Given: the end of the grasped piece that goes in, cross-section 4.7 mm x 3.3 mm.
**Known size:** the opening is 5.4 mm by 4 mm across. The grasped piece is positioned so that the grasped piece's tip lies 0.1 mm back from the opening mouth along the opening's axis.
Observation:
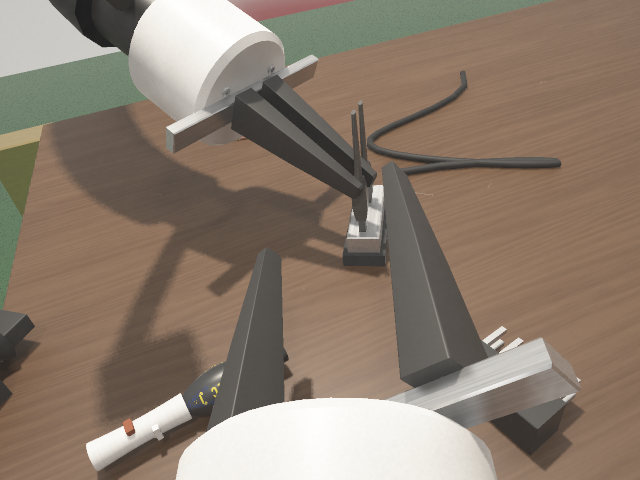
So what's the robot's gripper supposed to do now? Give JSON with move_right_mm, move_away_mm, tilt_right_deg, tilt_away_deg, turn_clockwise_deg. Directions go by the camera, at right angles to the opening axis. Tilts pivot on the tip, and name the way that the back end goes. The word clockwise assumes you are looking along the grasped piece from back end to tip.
{"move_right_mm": 0.0, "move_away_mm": 0.0, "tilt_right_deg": 0, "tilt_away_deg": 0, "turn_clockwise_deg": 0}

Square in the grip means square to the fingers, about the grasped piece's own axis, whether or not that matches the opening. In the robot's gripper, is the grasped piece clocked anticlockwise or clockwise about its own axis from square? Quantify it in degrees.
Unclear from this view: probably between 8° anticlockwise and 53° anticlockwise. A closer look or another angle would help.

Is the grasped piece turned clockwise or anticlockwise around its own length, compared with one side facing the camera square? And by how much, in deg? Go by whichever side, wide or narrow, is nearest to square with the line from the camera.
Unclear from this view: somewhere between 26° clockwise and 19° anticlockwise. I'd look again from closer, or from another side.

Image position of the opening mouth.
(362, 229)

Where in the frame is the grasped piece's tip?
(362, 228)

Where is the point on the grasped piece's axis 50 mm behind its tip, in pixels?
(355, 143)

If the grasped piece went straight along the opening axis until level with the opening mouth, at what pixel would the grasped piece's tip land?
(362, 229)

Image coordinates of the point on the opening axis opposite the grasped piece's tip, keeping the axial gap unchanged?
(362, 228)
